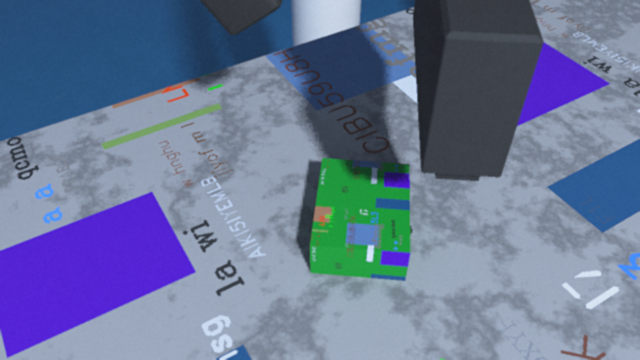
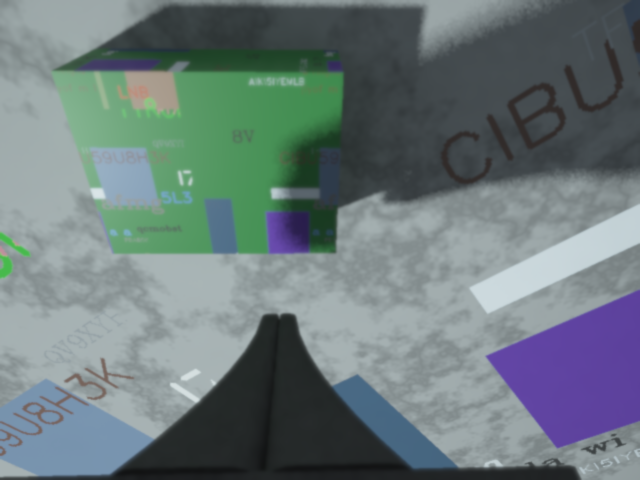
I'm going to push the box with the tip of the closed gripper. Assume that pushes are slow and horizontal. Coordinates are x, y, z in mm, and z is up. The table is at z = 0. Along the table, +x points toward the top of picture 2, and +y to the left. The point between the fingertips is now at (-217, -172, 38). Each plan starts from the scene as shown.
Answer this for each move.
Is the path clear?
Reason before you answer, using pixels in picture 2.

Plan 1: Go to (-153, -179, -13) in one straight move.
Path of the gripper's tip: (279, 319) to (305, 23)
Height above the table: 38 mm to -13 mm
After 24 mm, a finger hits the box at (276, 236).
Answer: No.

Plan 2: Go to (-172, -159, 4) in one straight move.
Path of the gripper's tip: (279, 319) to (230, 110)
Height above the table: 38 mm to 4 mm
After 25 mm, a finger hits the box at (269, 221).
Answer: No.
